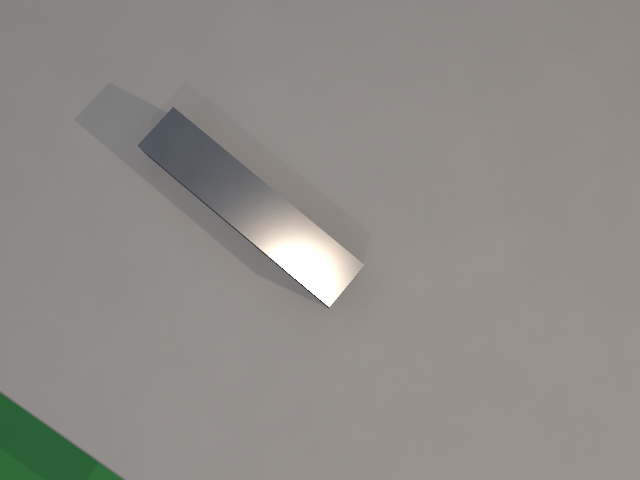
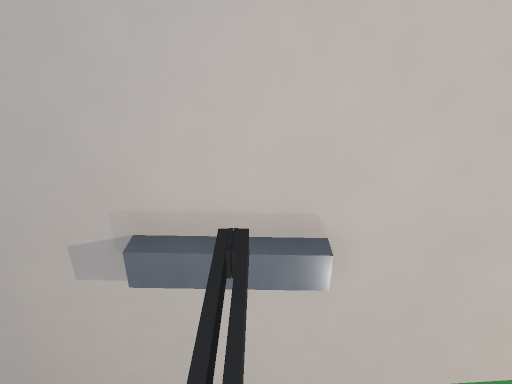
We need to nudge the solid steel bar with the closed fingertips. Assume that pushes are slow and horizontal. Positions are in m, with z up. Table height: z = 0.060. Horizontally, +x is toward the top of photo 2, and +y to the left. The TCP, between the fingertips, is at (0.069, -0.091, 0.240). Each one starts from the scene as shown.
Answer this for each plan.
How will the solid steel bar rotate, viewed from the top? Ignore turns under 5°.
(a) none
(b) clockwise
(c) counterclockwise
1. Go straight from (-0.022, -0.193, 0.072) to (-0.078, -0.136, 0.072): b
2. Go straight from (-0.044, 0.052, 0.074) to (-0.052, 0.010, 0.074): a
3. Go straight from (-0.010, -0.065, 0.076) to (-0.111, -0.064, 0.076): c
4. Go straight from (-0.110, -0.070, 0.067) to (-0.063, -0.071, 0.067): a
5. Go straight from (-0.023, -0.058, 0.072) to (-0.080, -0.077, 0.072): a
